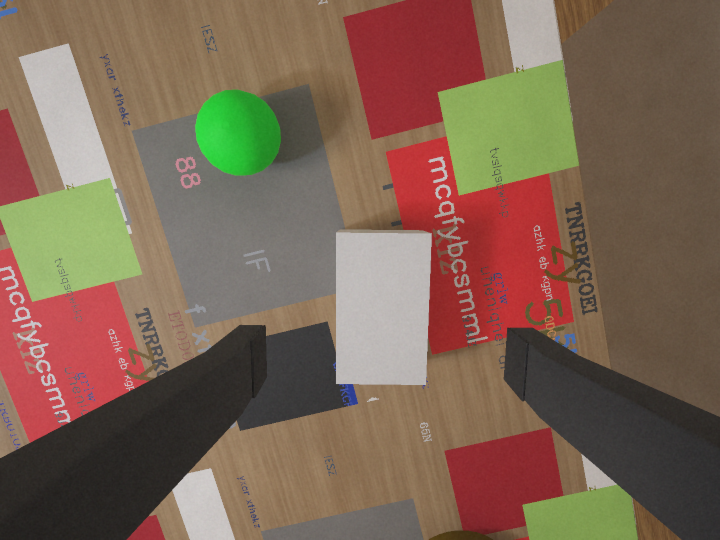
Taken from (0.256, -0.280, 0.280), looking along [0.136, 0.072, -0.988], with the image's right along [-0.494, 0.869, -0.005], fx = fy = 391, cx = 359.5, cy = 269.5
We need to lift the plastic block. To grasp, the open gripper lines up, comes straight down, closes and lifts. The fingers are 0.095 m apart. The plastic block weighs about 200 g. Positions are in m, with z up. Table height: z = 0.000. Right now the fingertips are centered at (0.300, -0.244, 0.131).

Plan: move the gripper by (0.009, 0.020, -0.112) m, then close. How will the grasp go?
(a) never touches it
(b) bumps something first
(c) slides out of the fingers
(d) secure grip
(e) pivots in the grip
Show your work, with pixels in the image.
Open fingertips: (325, 317) and (463, 318)
Their height above the table: 0.019 m
Way in: clear.
The fingers overlap it by 0.020 m from their tips.
Width at the pads: 0.058 m
Once gripped, the pads press on it head-on.
Weight: about 200 g
Center of mass: (380, 303), 0.010 m horizontally from the middle of where it's gripped
The pads can hold that.
Answer: d
